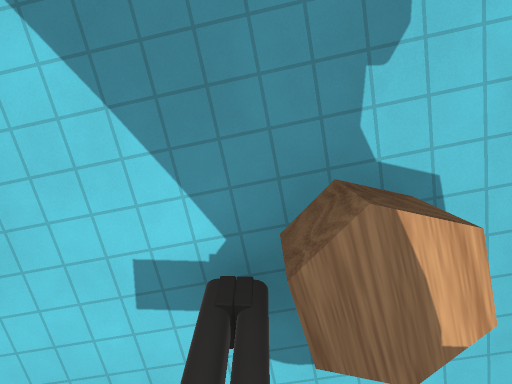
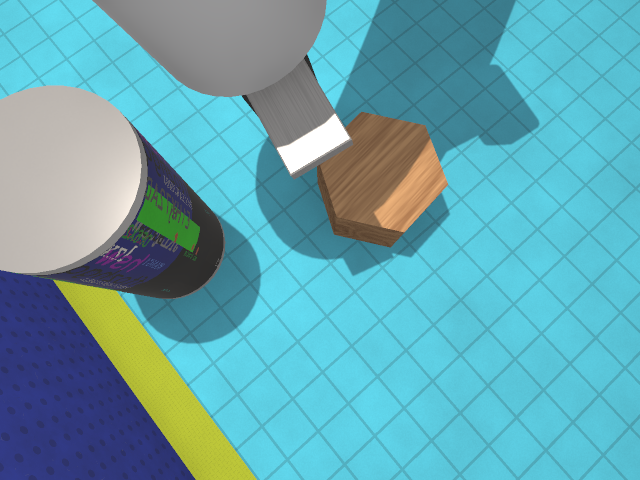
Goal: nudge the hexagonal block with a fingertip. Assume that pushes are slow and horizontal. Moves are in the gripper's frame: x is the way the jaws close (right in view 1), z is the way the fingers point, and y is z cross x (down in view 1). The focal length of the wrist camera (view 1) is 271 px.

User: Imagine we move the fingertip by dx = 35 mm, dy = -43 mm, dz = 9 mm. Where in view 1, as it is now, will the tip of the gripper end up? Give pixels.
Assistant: [321, 208]

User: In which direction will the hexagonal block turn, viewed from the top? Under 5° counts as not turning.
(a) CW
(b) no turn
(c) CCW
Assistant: a

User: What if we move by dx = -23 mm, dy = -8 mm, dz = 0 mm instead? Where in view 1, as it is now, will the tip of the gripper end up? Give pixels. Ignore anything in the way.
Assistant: [186, 282]

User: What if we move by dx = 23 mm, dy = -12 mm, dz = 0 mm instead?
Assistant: [289, 279]

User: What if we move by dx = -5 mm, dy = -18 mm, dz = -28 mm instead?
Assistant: [214, 323]
